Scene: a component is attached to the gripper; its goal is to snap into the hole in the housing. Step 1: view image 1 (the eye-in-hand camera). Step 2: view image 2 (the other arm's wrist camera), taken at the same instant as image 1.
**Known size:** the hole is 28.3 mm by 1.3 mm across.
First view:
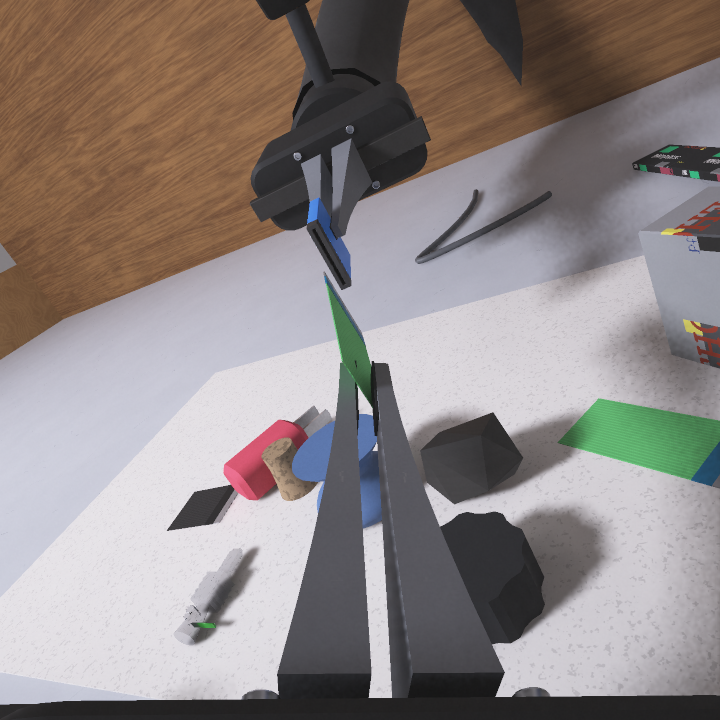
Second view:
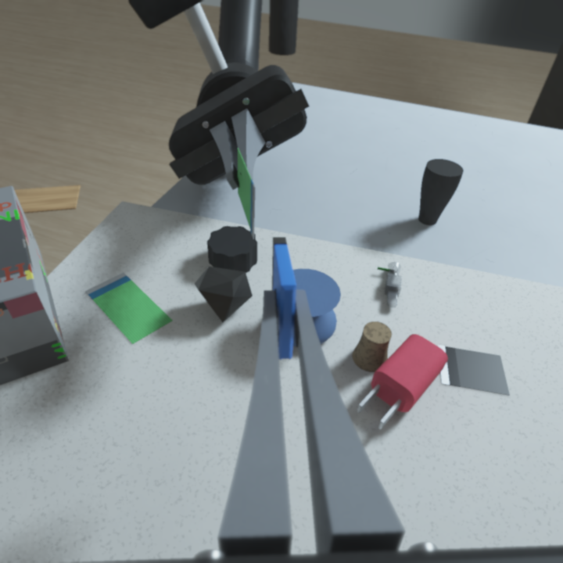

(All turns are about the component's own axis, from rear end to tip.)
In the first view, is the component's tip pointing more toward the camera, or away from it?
away

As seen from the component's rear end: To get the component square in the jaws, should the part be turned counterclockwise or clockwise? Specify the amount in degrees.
clockwise, 30°

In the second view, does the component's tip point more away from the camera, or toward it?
toward

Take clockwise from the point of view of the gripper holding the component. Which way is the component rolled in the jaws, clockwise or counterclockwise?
counterclockwise
